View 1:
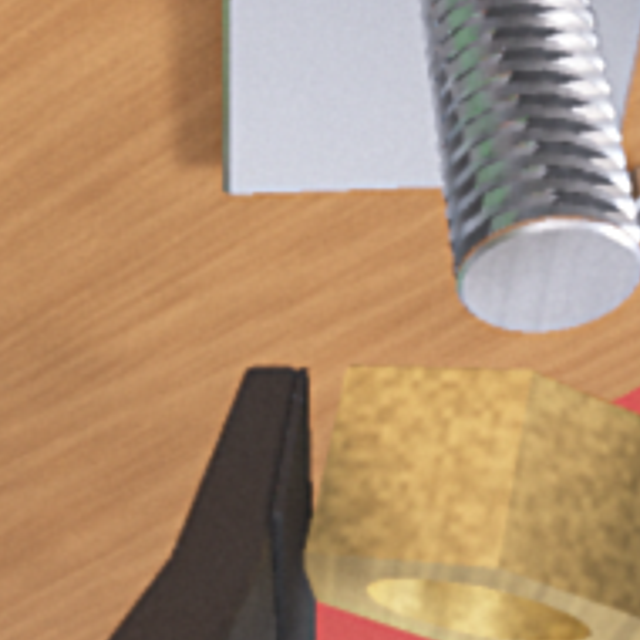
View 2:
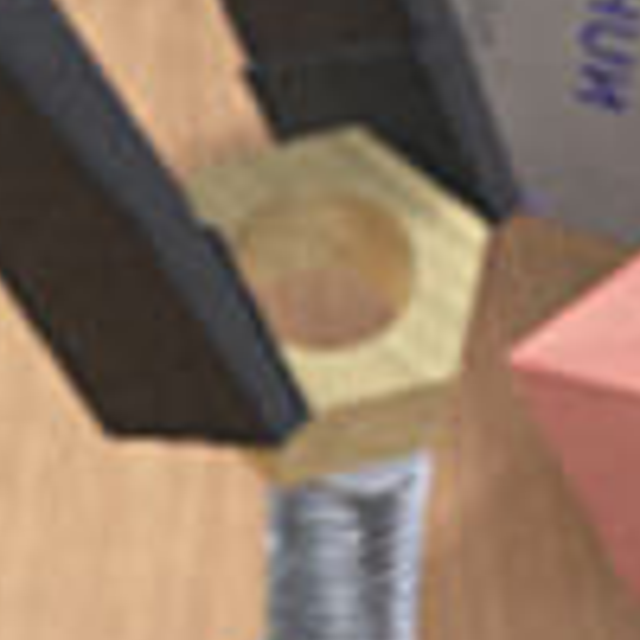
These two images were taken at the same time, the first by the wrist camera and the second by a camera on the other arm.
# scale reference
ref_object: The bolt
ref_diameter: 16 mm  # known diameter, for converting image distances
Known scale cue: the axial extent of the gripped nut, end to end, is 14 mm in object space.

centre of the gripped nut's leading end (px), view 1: (512, 427)
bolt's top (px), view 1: (551, 281)
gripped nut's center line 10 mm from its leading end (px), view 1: (487, 561)
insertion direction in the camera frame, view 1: [-0.12, -0.70, 0.70]
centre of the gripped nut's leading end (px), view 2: (314, 346)
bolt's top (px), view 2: (349, 434)
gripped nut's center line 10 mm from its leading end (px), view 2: (319, 289)
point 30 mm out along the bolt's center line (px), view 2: (363, 172)
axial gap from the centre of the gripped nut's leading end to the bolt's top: 13.3 mm
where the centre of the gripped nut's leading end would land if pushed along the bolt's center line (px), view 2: (310, 457)
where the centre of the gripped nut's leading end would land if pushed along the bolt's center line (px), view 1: (491, 280)
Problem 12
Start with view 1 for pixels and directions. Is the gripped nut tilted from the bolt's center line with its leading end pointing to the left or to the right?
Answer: right
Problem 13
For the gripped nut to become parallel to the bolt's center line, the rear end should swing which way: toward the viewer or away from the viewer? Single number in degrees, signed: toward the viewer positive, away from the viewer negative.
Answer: +12
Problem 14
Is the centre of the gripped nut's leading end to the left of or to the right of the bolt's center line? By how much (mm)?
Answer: 4.7 mm left
